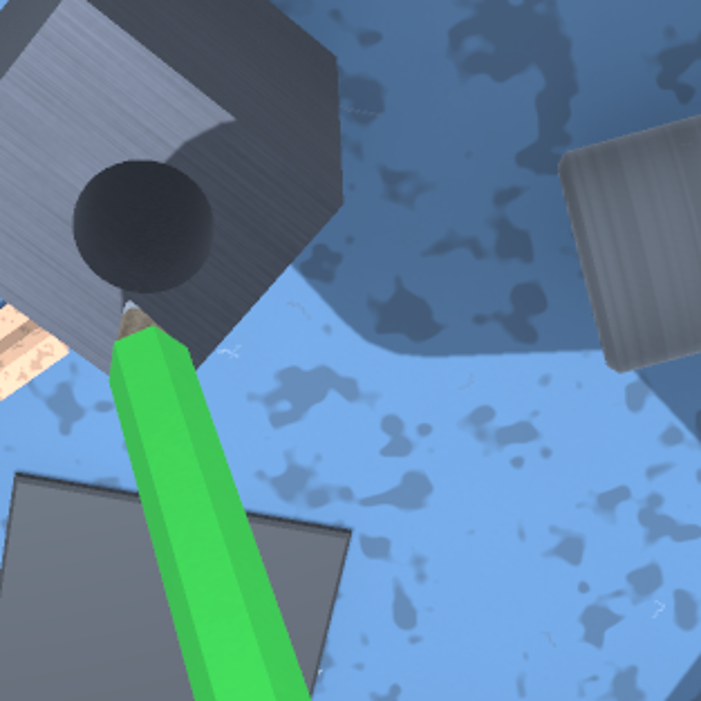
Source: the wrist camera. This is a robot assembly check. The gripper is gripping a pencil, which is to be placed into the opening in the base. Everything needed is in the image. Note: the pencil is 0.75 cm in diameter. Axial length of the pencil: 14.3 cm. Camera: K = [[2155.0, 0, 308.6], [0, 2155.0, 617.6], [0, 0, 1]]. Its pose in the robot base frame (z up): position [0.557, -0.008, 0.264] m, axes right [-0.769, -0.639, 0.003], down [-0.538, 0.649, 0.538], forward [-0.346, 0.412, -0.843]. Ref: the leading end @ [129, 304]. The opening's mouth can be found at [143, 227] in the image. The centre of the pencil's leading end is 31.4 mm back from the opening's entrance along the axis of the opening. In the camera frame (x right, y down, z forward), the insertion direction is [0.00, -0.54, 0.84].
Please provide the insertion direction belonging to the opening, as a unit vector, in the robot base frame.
[0.00, 0.00, -1.00]
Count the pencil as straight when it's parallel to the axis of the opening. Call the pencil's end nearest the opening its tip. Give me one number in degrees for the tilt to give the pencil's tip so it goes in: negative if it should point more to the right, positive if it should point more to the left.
-11°
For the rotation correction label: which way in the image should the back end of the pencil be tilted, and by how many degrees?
Left, 11°
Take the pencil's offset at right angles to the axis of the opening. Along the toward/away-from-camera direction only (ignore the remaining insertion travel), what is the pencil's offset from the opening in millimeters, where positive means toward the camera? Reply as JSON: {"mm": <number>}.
{"mm": 5.3}
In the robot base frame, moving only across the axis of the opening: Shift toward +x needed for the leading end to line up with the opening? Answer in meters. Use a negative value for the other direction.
-0.0027
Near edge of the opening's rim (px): [154, 160]
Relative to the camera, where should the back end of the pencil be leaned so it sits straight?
Away from the camera
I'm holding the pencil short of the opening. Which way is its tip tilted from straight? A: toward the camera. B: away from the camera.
B
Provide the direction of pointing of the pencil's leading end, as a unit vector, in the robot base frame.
[0.14, 0.13, -0.98]
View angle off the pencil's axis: 24 degrees
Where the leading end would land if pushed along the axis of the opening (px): [149, 180]
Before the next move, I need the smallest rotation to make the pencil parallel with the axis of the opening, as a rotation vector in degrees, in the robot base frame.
[-8, 8, 0]
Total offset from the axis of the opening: 0.0053 m
